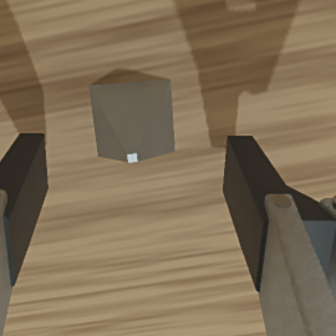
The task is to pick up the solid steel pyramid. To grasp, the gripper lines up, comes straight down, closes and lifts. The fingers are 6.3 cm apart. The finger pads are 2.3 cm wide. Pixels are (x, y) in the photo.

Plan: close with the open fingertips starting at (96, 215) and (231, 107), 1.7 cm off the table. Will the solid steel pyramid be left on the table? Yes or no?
Yes
